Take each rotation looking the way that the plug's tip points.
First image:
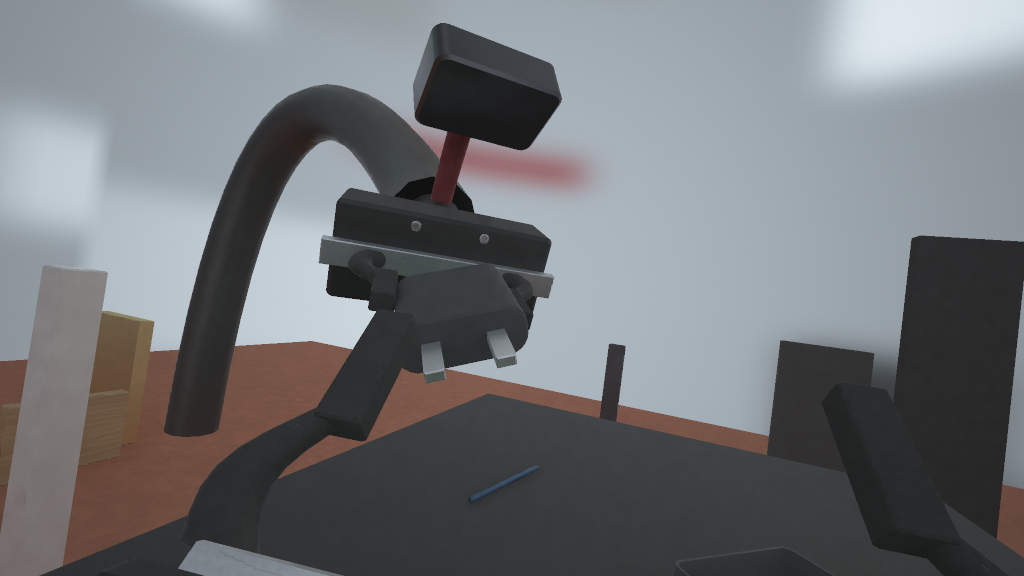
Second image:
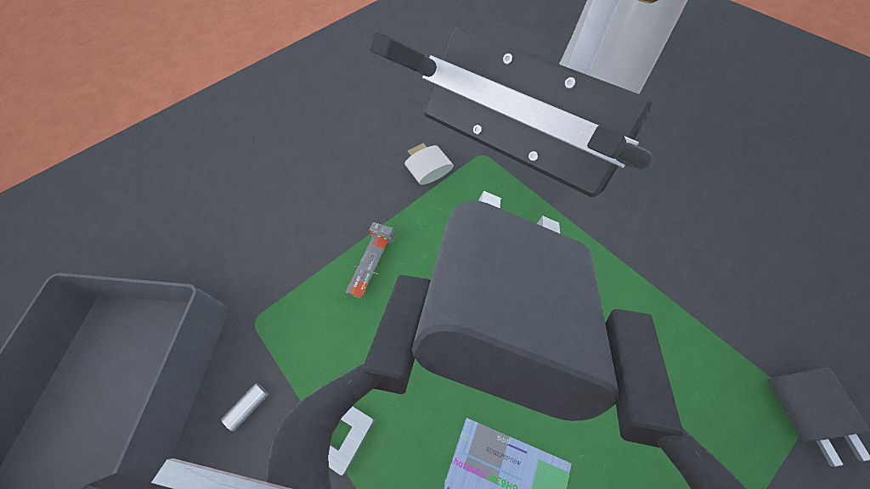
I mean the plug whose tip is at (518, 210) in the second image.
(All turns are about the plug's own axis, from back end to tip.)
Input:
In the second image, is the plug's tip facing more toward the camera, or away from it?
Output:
Away

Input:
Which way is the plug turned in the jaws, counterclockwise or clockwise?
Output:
Clockwise

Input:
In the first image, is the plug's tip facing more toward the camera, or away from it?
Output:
Toward
